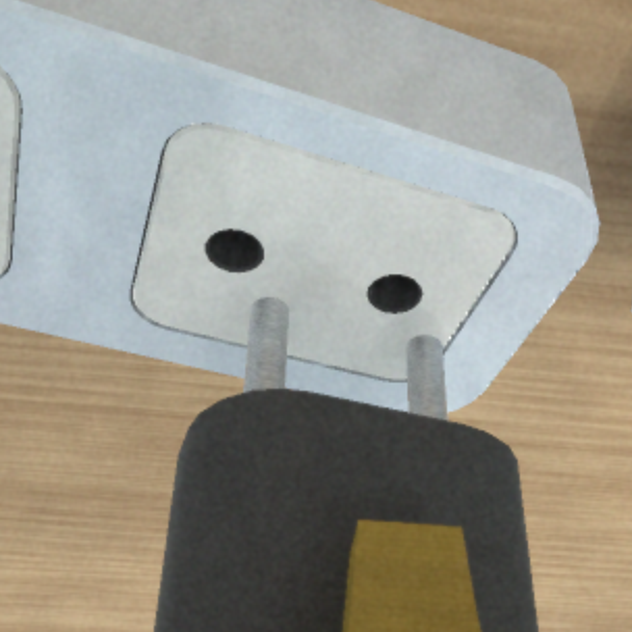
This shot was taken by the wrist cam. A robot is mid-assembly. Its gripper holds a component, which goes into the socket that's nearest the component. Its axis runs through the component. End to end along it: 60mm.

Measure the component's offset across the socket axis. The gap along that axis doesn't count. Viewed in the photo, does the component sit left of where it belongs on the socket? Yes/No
No

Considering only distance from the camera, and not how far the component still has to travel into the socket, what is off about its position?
It is too far from the camera

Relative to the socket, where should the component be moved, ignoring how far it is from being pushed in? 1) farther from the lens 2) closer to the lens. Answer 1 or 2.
2

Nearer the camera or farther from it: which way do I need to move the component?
Nearer the camera.

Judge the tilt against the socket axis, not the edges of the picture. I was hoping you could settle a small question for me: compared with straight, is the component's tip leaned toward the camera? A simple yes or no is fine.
Yes

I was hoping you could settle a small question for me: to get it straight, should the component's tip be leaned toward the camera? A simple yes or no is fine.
No

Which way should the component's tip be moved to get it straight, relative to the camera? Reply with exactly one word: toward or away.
away
